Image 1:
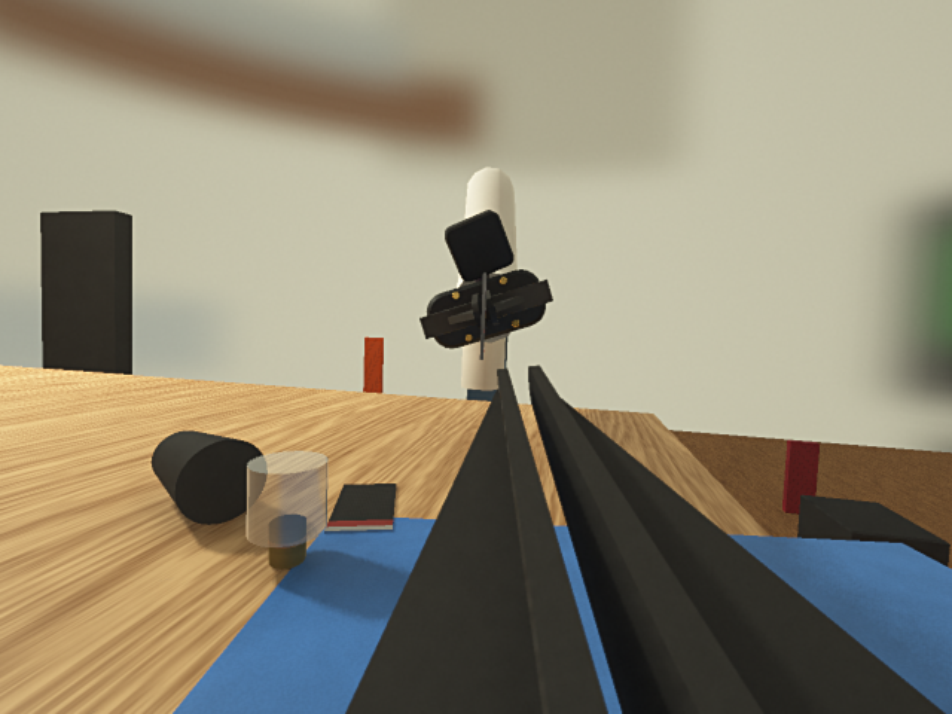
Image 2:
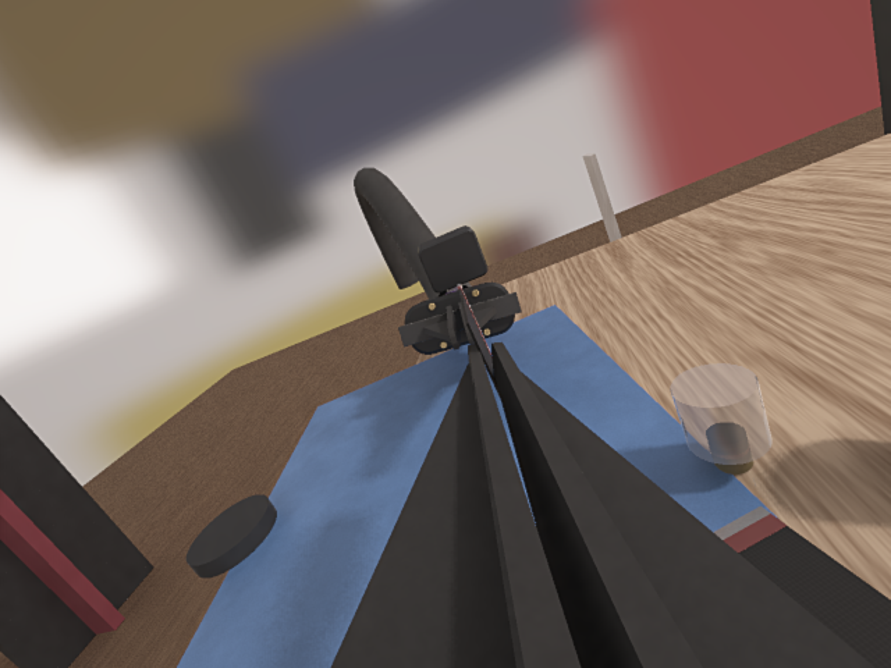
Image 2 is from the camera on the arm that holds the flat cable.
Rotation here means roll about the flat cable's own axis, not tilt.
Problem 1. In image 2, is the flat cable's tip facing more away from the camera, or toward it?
away
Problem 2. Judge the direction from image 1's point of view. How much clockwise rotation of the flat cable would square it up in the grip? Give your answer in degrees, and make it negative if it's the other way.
-19
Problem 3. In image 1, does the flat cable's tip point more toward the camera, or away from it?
toward
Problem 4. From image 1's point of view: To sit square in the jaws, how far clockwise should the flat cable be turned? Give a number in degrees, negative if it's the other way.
-19
